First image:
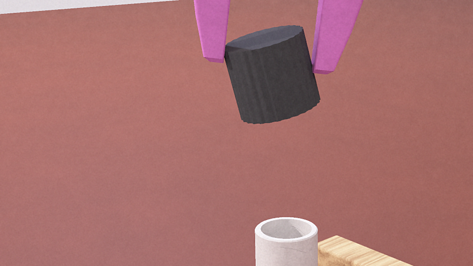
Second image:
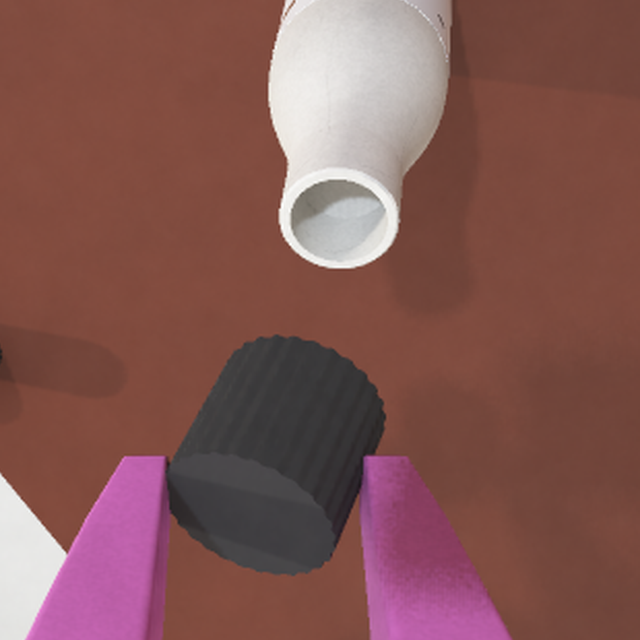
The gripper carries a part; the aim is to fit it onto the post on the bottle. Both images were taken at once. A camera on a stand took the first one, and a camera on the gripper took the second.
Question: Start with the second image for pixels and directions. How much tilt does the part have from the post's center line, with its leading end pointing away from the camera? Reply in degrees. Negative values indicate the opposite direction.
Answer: -2
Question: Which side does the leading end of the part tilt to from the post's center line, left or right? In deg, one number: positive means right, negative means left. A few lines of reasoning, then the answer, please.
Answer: Leading end at (303, 401)
20 mm back along its center line: (257, 496)
If it were straight, that would be at (288, 501)
The difference has a component of 32.0 px left
At about 6.95 px/mm, that's 32.0 / 6.95 = 4.6 mm
Its rear end leans asin(4.6 / 20) = 13° that way, so its leading end points right
Answer: 13
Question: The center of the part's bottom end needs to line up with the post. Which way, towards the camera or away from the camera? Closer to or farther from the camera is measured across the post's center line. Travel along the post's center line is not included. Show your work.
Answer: The second image: leading end at (303, 401), post at (338, 222)
The first image: leading end at (280, 108), post at (286, 228)
Let g be the gap along the axis, d the offset away from the second image's camera, and s the offset to the right in the second image
s ≈ -1.5 mm
In the second image it looks 27.2 mm out along the axis: 0.59 g + 0.81 d + 0.01 s = 27.2
In the first image it looks 39.0 mm out along the axis: 0.92 g - 0.39 d = 39.0
Solving: g = 43.3 mm, d = 2.1 mm
Answer: Towards
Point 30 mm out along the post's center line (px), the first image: (285, 144)
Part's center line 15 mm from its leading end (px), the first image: (269, 64)
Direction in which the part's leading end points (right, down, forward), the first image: [0.26, 0.92, 0.30]
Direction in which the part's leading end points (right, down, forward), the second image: [0.36, -0.75, 0.55]
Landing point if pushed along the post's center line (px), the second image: (328, 230)
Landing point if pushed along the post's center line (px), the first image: (281, 230)
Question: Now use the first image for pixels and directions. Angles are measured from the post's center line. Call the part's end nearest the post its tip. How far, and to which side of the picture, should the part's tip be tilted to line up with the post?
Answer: 13° to the left
